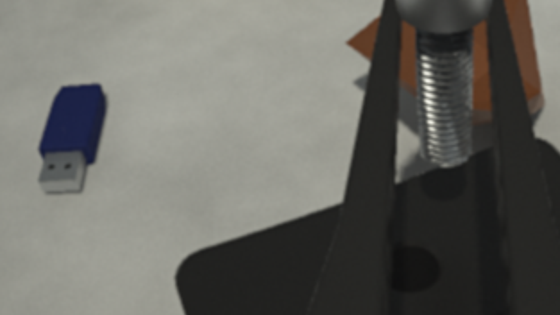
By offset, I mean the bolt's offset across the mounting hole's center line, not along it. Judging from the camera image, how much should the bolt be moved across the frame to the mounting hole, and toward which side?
8 mm toward the left

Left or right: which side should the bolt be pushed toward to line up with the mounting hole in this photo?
left

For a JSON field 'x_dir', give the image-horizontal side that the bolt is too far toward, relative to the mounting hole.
right

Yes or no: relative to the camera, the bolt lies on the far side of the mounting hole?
Yes

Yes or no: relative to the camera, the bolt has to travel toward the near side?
Yes

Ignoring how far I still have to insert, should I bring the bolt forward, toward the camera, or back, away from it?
I should bring it forward.
